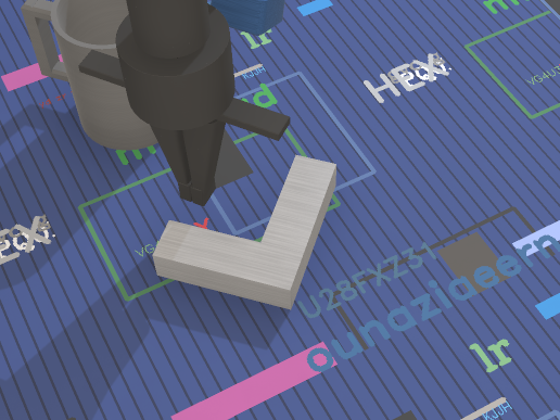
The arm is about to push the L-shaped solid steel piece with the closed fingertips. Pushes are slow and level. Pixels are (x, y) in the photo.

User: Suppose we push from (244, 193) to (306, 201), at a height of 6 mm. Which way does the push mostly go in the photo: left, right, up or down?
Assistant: right

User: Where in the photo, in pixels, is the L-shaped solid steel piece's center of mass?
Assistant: (262, 240)

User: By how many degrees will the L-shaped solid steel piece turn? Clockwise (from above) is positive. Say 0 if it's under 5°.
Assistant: 20
